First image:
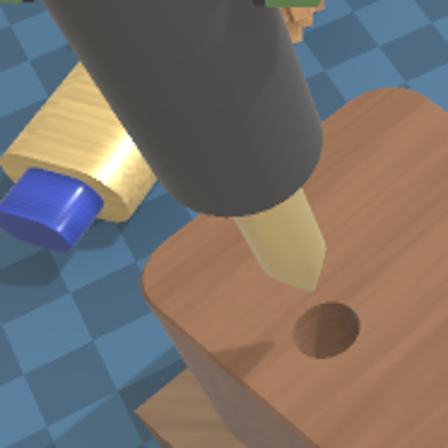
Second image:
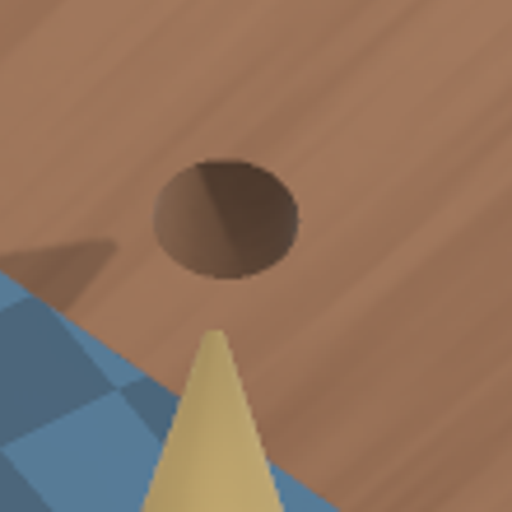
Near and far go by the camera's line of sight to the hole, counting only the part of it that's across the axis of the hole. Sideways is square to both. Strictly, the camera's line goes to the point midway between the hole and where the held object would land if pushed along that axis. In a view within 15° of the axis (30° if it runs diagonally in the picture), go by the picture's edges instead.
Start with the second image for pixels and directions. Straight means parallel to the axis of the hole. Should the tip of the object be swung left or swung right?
It should be swung right.

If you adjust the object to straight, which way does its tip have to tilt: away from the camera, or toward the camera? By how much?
Away from the camera, 12 degrees

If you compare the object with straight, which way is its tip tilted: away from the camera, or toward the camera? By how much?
Toward the camera, 12 degrees

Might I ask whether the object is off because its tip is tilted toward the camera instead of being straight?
Yes
